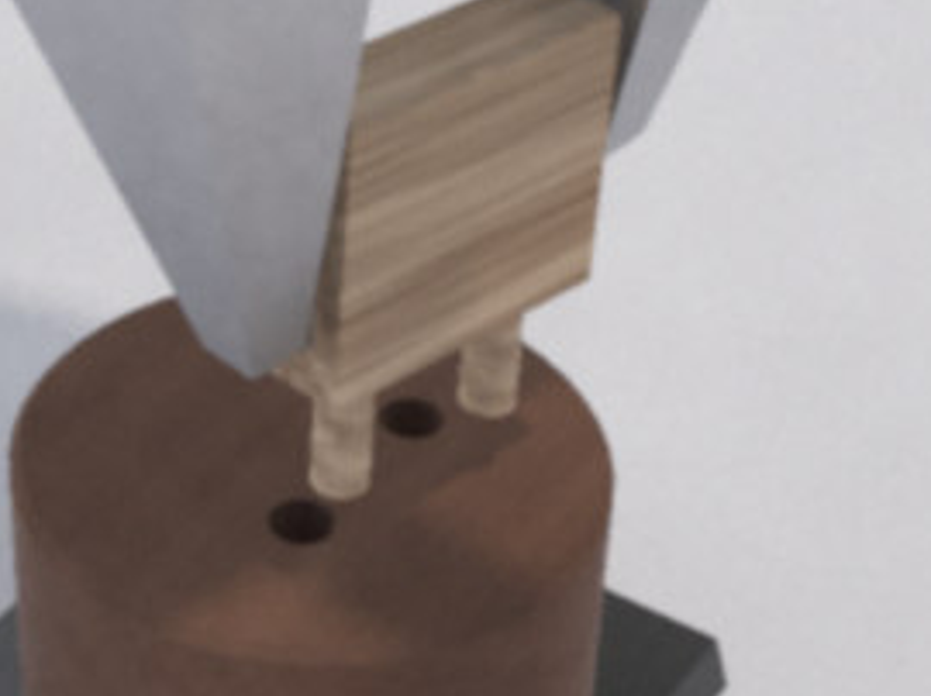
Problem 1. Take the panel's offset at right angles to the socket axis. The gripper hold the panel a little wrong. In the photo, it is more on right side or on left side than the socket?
Right side

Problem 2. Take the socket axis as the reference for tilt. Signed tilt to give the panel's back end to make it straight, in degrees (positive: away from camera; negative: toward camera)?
-3°

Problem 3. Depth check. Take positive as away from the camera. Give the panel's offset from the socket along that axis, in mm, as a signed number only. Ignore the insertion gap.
-5.3

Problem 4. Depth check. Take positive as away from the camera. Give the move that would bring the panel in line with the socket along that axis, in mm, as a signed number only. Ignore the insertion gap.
+5.3

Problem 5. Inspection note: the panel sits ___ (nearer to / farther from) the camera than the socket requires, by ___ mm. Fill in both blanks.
Nearer to, 5.3 mm

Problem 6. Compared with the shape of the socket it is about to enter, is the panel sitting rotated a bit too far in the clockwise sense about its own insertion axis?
Yes

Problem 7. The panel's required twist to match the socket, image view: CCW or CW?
CCW
